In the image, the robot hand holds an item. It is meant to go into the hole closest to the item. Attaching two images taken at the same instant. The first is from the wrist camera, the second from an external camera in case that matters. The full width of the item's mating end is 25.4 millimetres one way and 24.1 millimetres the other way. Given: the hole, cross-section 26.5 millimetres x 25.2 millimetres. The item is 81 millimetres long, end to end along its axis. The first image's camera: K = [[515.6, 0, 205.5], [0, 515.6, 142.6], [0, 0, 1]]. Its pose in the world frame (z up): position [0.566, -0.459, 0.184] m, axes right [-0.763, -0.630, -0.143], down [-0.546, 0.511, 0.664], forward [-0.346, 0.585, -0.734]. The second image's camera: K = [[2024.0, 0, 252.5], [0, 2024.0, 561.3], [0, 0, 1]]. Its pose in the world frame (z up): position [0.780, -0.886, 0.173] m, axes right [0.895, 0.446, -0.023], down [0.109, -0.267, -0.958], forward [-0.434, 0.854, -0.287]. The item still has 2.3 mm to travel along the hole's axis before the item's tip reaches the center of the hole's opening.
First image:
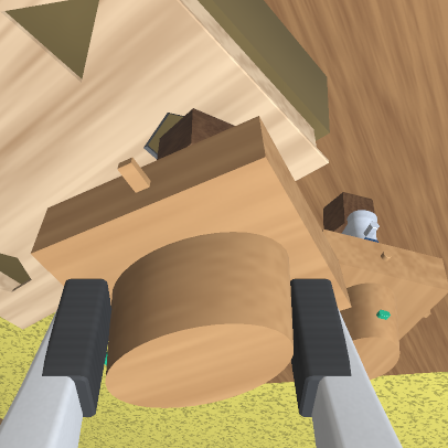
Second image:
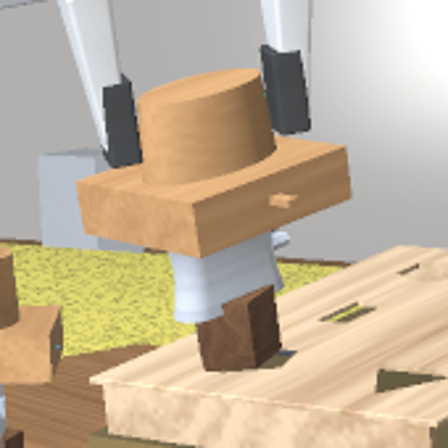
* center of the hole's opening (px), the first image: (186, 146)
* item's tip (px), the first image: (200, 140)
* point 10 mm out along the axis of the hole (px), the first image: (183, 165)
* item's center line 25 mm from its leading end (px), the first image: (199, 189)
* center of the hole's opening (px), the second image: (250, 359)
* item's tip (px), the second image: (238, 357)
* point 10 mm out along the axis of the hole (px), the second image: (247, 326)
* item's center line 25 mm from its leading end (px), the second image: (226, 277)
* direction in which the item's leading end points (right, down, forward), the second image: [0.13, 0.89, 0.43]
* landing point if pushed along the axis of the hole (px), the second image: (238, 365)
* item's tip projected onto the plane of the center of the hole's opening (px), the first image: (200, 136)
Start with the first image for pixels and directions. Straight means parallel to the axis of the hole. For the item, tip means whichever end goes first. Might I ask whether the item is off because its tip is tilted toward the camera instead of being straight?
No
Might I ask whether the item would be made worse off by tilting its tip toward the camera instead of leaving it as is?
No
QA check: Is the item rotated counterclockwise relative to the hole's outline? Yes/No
No
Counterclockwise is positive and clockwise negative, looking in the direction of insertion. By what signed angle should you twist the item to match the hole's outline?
+13°
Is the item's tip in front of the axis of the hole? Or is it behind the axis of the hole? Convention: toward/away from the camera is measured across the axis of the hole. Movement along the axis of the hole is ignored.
in front
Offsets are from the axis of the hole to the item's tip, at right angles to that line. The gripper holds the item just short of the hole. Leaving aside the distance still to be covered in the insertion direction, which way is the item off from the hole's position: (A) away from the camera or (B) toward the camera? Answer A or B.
B
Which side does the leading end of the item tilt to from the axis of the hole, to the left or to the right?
left
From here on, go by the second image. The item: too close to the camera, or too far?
Too close
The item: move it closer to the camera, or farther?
Farther
